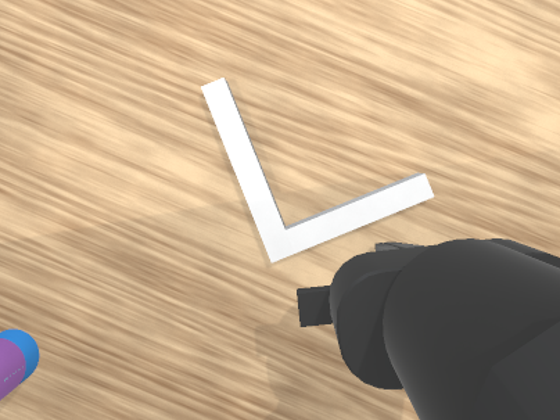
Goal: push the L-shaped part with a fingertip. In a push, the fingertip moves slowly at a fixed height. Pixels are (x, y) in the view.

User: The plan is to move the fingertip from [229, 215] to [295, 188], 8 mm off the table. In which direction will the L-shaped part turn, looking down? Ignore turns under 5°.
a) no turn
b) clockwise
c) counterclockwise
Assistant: a
